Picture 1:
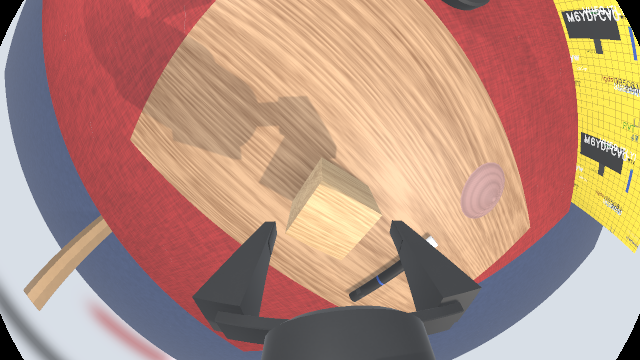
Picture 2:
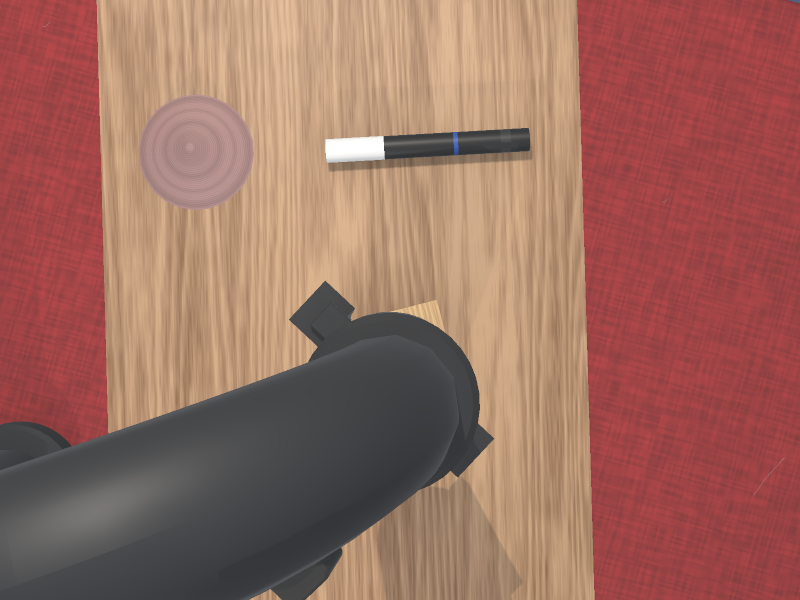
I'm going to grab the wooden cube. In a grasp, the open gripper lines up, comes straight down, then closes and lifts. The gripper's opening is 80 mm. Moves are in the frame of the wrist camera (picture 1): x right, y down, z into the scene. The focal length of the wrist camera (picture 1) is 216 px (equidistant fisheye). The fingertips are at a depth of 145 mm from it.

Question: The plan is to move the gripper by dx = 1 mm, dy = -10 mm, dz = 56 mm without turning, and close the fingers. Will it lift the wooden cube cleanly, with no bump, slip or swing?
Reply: Yes.
